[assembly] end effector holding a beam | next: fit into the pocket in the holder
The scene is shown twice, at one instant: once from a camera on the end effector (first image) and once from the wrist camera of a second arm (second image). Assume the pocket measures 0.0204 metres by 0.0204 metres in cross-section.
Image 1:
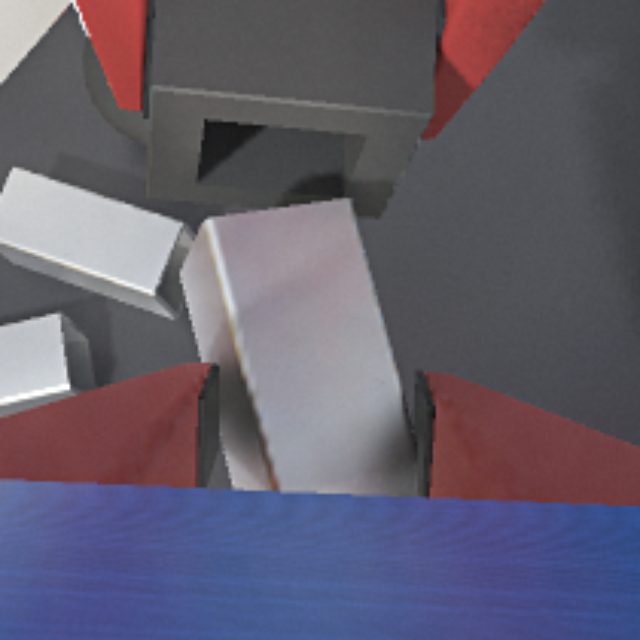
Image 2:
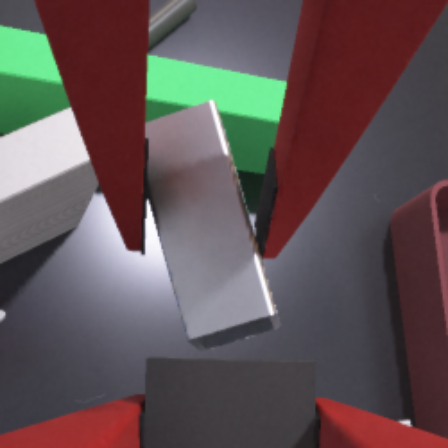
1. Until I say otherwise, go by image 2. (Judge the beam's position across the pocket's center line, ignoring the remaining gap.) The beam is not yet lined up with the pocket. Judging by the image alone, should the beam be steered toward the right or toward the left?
Toward the left

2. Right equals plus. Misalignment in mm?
1.1 mm

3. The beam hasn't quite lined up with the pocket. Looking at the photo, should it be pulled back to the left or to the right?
It should be pulled back to the left.

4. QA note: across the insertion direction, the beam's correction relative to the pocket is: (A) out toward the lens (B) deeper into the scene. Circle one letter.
A

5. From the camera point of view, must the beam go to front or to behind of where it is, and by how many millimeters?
To front, 4.3 mm

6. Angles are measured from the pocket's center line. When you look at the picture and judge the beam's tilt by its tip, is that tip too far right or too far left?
The tip is too far right.

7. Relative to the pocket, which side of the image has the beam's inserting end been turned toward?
Right
